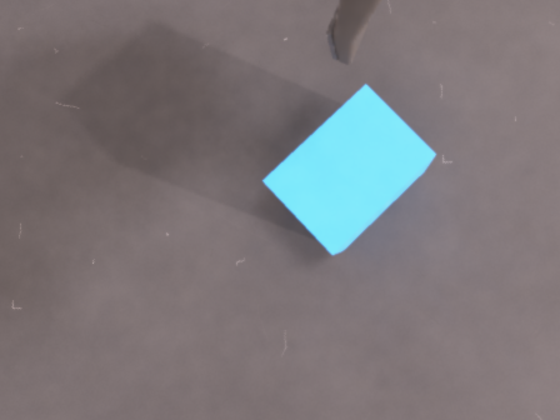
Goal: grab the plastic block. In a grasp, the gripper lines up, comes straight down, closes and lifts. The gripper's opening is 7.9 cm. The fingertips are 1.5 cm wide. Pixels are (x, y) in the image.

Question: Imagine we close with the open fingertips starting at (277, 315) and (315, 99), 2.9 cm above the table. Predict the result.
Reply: It slips out as the fingers close.
